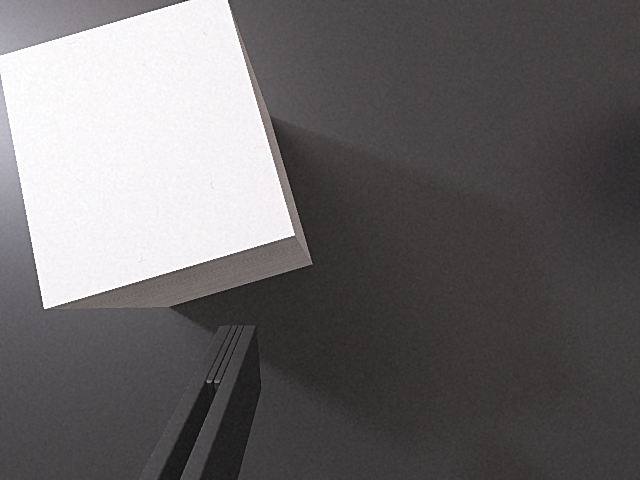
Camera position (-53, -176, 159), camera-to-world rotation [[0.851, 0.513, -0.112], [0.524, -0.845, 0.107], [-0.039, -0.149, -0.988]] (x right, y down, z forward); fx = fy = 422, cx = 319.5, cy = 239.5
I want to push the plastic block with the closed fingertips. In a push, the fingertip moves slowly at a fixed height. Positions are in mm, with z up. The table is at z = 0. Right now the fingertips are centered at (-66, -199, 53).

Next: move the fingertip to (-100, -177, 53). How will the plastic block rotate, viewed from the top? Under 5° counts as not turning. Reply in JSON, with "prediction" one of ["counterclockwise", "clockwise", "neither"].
{"prediction": "neither"}

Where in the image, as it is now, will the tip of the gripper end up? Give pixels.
(182, 212)

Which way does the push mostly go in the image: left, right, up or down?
up

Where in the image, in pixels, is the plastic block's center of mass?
(190, 183)

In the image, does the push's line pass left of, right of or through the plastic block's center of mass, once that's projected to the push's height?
Through it
